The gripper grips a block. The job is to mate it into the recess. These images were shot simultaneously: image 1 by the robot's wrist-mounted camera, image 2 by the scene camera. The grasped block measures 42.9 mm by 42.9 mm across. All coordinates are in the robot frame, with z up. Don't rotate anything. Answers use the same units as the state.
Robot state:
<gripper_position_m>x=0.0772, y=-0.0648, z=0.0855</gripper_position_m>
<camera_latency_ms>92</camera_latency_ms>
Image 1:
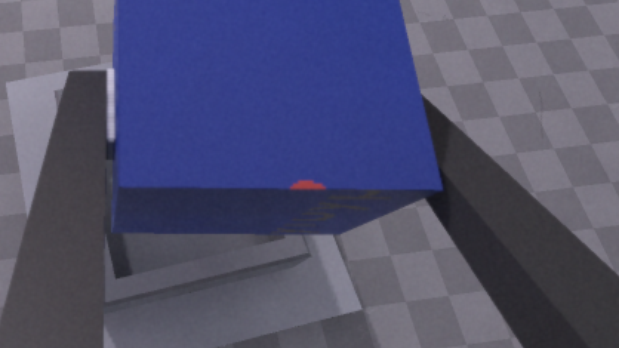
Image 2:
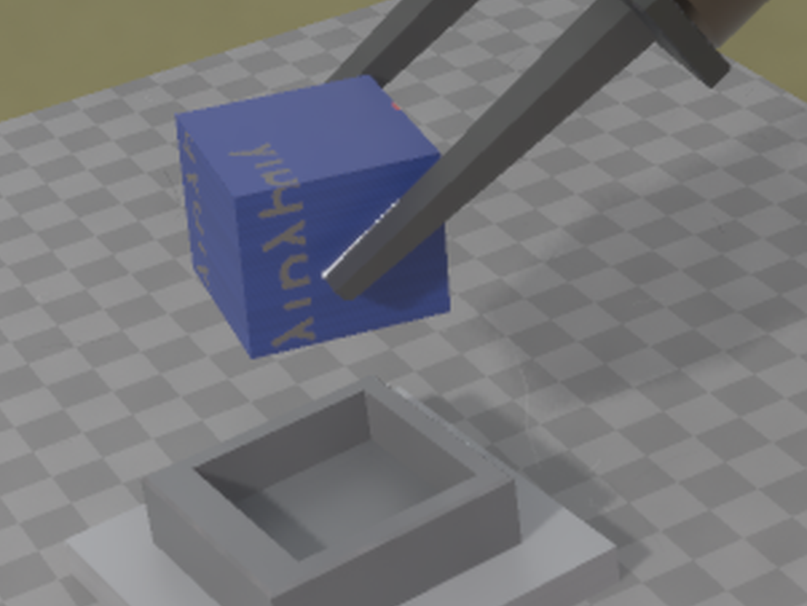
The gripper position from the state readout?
x=0.0772, y=-0.0648, z=0.0855
